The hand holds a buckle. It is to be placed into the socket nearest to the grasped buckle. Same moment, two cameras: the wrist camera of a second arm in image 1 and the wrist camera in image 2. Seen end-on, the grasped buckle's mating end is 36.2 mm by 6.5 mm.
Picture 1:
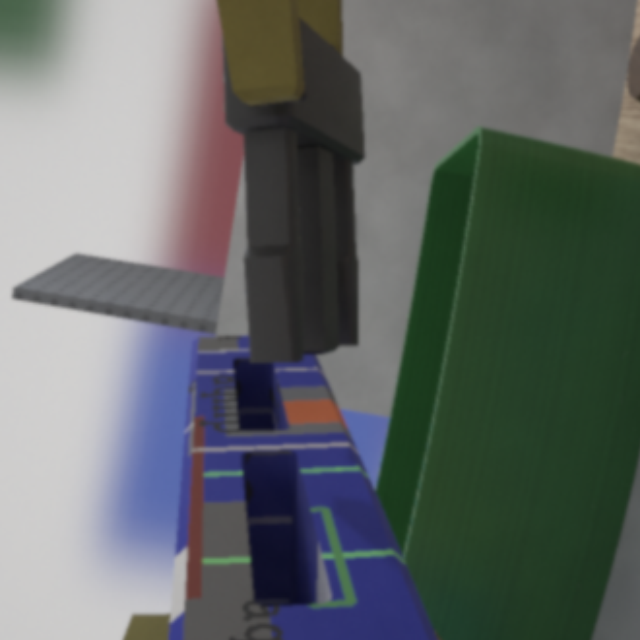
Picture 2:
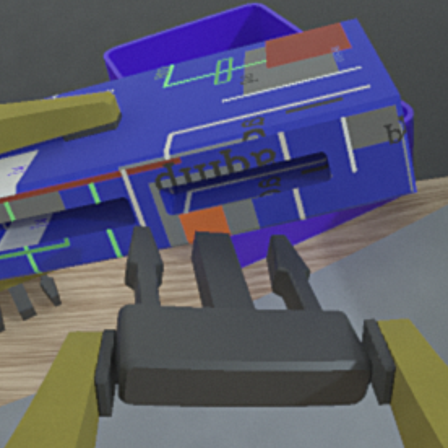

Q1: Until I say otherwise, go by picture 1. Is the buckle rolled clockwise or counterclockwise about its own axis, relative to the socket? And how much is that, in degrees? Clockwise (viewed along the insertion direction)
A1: clockwise, 24.2 deg
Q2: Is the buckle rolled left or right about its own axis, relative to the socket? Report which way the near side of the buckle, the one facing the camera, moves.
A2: left
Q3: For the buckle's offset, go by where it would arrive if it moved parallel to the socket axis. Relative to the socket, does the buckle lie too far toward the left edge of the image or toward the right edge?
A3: It lies too far toward the right edge.
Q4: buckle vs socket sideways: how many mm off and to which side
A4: 8.2 mm, right
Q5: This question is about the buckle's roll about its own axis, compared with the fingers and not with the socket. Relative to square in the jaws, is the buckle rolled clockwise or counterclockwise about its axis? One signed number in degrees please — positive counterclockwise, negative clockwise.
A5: -9.2
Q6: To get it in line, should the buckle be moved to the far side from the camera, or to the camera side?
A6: To the far side from the camera, 8.8 mm.
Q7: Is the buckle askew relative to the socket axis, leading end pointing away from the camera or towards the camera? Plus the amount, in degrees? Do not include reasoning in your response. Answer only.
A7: towards, 11.6 deg
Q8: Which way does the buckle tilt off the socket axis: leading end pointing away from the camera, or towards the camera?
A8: towards
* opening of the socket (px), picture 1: [257, 389]
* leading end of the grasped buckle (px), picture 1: [310, 352]
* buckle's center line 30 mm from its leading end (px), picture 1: [304, 148]
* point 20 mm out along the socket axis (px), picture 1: [255, 265]
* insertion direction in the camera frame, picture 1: [0.03, 0.96, 0.26]
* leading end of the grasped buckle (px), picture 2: [209, 244]
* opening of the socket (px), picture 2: [244, 185]
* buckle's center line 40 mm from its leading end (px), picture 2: [243, 363]
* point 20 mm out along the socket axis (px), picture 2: [243, 234]
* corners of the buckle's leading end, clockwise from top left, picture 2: [133, 225], [287, 234], [281, 261], [130, 252]
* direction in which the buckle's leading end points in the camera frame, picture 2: [-0.13, -0.31, 0.94]
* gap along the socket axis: 8.5 mm
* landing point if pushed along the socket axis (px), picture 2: [211, 223]
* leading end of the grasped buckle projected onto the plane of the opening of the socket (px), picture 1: [310, 407]
